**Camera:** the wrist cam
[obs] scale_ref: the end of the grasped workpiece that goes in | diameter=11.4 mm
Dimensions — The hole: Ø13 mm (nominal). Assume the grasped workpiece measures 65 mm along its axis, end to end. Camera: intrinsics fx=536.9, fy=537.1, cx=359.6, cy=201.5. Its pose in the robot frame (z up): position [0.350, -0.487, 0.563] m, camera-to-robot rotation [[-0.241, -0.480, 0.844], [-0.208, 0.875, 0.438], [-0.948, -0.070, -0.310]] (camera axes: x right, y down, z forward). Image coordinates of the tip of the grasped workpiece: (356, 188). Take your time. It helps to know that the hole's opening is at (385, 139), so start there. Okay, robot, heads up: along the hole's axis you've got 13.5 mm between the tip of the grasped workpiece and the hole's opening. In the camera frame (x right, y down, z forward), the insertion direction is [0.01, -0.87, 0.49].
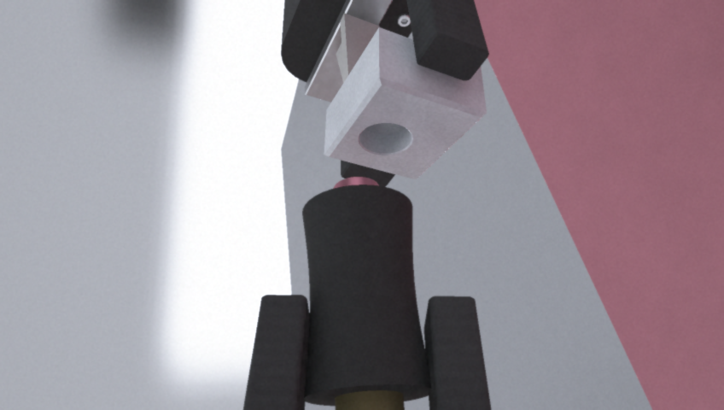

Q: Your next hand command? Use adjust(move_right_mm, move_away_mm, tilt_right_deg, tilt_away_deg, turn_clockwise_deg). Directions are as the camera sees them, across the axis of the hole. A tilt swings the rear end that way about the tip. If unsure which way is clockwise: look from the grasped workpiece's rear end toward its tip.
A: adjust(7.1, -1.0, -4, -1, 0)

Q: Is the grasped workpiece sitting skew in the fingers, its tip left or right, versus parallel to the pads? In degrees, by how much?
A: 4.1° left

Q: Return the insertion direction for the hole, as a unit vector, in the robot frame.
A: [0.83, -0.55, -0.10]

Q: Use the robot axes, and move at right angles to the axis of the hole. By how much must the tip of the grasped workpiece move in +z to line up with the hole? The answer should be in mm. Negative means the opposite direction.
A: -6

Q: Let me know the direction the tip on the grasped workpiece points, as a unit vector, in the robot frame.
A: [0.83, -0.55, -0.03]

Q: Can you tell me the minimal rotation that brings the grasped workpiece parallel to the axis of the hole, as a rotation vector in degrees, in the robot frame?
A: [2, 3, 0]

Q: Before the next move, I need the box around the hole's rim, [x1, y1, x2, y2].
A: [359, 123, 411, 154]

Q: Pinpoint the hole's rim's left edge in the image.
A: (359, 139)

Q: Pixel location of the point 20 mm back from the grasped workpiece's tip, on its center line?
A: (361, 267)

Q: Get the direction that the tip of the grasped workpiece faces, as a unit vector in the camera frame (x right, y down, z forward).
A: [-0.06, -0.88, 0.47]

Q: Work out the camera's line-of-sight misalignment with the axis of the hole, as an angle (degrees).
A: 54.2

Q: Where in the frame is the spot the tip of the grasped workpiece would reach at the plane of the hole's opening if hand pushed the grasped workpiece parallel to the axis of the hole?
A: (357, 142)

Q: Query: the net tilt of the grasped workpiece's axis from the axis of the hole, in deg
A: 4.2
